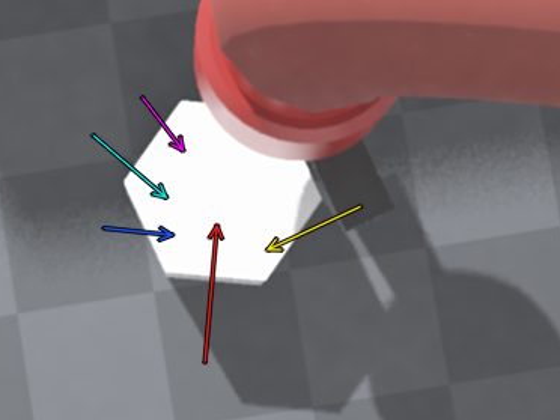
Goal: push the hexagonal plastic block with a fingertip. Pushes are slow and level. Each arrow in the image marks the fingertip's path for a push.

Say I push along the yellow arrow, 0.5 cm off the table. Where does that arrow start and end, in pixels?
From (360, 206) to (268, 249)

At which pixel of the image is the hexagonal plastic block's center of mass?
(221, 195)

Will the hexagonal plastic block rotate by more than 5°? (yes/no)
yes
